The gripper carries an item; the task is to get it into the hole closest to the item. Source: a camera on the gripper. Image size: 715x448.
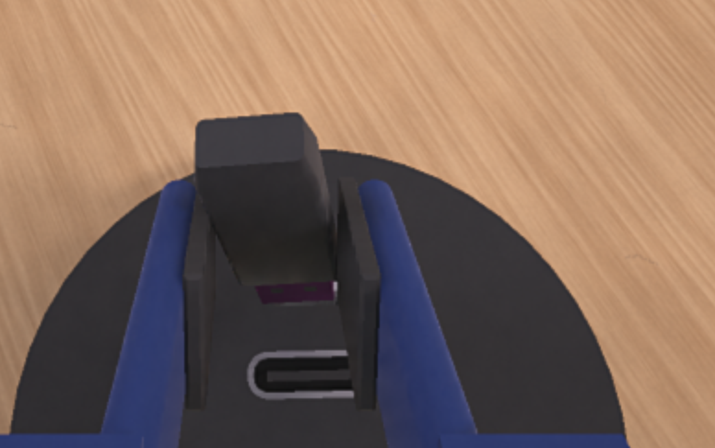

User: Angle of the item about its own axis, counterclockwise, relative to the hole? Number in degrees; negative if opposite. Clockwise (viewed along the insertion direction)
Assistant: -1
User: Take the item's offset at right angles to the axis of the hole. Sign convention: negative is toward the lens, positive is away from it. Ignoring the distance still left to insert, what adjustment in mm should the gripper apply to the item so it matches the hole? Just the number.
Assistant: 2.3
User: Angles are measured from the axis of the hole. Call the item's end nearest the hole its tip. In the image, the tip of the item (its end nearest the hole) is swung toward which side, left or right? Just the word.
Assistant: right
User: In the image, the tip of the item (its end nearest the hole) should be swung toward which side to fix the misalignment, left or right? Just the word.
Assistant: left
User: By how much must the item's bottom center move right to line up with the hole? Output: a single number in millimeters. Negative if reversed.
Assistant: 2.1
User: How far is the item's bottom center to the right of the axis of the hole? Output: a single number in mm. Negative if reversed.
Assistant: -2.1
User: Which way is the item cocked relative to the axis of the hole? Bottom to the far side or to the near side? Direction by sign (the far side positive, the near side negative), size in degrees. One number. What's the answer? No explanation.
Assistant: -1
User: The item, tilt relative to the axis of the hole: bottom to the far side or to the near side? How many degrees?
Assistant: 1° to the near side
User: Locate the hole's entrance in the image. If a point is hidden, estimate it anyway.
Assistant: (310, 290)
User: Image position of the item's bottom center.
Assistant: (297, 289)
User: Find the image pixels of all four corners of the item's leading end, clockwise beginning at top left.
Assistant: (261, 278), (333, 274), (335, 300), (261, 304)
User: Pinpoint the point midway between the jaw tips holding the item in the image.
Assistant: (276, 233)
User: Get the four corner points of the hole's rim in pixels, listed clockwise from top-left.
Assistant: (272, 276), (346, 274), (348, 304), (273, 306)
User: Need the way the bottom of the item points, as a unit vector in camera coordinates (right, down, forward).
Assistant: [0.16, 0.56, 0.81]
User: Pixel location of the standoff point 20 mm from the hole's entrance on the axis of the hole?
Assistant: (315, 246)
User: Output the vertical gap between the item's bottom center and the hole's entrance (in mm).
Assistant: 6.3
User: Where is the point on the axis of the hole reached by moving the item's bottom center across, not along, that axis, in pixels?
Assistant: (311, 277)
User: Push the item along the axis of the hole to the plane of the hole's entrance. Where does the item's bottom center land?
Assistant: (296, 301)
